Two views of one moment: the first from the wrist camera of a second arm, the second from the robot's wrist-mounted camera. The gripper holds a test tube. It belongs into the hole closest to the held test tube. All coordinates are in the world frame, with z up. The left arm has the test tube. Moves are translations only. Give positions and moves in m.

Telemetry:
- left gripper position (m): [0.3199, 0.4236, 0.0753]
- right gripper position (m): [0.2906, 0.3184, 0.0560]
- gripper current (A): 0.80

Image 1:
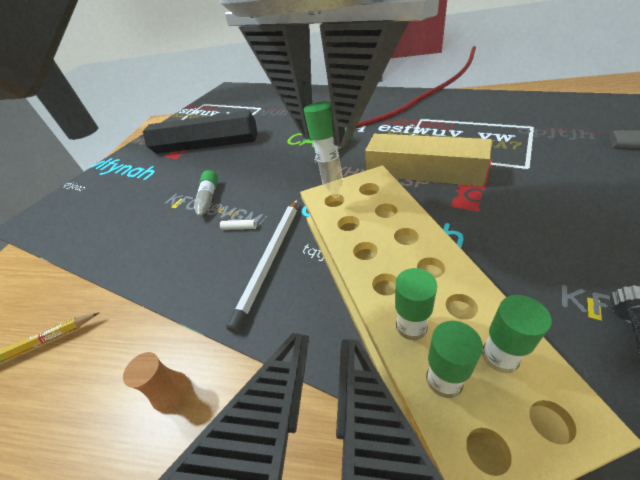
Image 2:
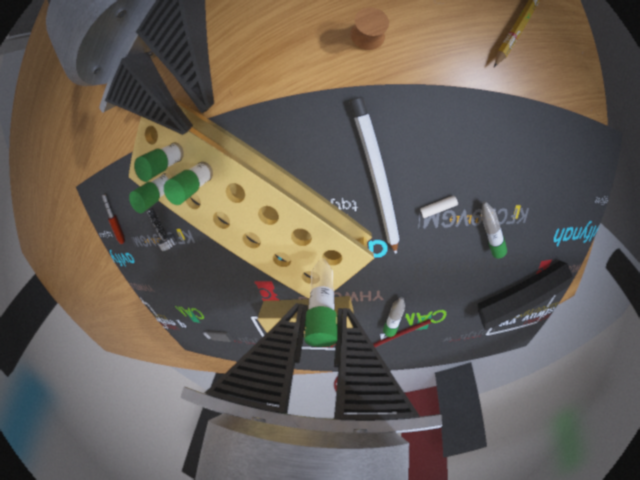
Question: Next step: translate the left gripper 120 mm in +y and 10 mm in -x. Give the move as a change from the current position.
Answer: [-0.0100, 0.1200, 0.0000]
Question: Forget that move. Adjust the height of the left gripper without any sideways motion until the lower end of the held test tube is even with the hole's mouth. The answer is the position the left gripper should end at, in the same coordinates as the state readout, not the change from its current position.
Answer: [0.3199, 0.4236, 0.0668]
